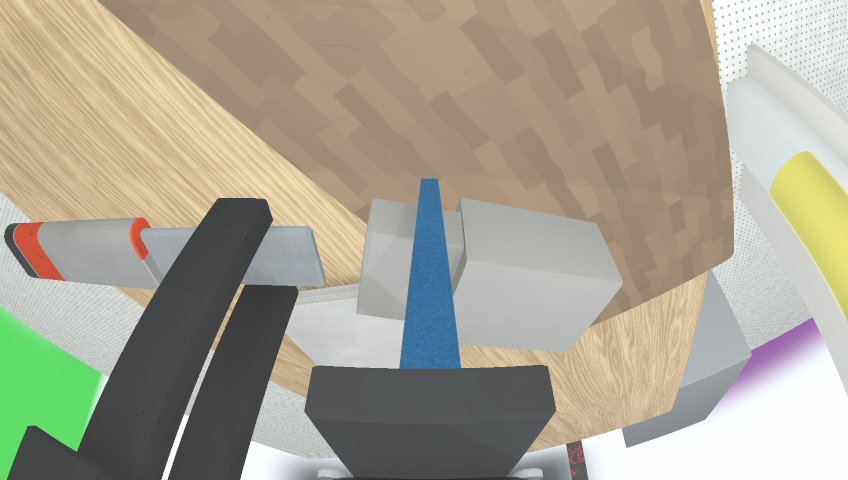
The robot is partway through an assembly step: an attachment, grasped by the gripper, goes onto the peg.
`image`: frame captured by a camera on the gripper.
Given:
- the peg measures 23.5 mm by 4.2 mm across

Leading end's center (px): (363, 259)
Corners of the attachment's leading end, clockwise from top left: (372, 196), (361, 279), (355, 315), (365, 232)
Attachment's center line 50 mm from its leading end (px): (528, 283)
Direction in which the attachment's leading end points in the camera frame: [-0.98, -0.15, -0.13]
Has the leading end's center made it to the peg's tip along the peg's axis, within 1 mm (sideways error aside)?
No
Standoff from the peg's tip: 14 mm
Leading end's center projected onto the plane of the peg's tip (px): (316, 259)
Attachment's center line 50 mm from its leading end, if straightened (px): (538, 258)
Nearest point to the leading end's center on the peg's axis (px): (364, 258)
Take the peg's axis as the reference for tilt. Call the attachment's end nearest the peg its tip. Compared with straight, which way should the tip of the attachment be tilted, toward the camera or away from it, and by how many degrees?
Away from the camera, 9°
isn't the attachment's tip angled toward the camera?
yes
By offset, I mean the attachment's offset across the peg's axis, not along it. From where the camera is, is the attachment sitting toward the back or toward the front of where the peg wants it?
front
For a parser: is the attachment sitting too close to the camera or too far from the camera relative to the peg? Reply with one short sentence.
It is too close to the camera.
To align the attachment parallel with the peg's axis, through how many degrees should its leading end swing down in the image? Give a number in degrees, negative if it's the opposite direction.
+9
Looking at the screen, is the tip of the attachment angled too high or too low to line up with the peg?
Too high
